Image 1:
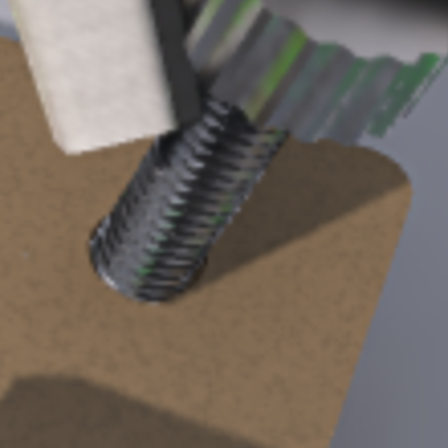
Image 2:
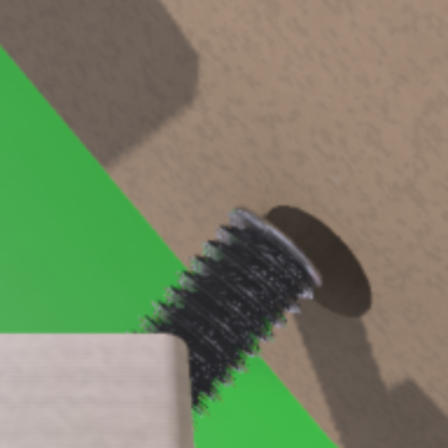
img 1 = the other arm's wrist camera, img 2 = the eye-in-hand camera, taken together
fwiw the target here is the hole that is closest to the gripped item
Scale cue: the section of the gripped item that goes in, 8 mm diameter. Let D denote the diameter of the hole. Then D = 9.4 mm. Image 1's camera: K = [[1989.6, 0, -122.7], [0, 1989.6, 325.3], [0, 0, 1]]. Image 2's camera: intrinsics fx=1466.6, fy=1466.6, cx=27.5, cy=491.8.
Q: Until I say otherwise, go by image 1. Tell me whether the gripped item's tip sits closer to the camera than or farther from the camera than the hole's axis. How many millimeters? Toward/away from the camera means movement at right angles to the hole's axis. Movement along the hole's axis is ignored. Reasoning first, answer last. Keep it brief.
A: Image 1: tip at [136, 265], hole at [147, 251]
Image 2: tip at [280, 242], hole at [317, 262]
Let g be the gap along the axis, d the offset away from image 1's camera, and s the offset to the right in image 1
s ≈ -0.7 mm
In image 1 it looks -1.2 mm out along the axis: 0.62 g + 0.79 d = -1.2
In image 2 it looks 0.9 mm out along the axis: 0.9 g - 0.02 d + 0.44 s = 0.9
Solving: g = 1.3 mm, d = -2.5 mm
Answer: 2.5 mm closer

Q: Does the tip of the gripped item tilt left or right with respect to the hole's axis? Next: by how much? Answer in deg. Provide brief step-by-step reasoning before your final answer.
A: Tip at [136, 265]
20 mm back along its center line: [251, 90]
If it were straight, that would be at [167, 89]
The difference has a component of 82.6 px right
At about 14.64 px/mm, that's 82.6 / 14.64 = 5.6 mm
Its rear end leans asin(5.6 / 20) = 16° that way, so its tip points left
Answer: 16° left

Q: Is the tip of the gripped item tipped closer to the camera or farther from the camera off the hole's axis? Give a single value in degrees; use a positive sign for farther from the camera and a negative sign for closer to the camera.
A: -6

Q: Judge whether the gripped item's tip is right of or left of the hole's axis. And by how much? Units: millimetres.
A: 0.7 mm left
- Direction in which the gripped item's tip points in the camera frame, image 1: [-0.30, 0.58, 0.75]
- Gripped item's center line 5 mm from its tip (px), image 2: [230, 301]
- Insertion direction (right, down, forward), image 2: [0.72, -0.66, 0.21]
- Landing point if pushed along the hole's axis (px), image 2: [293, 231]
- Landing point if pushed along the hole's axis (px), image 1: [134, 275]
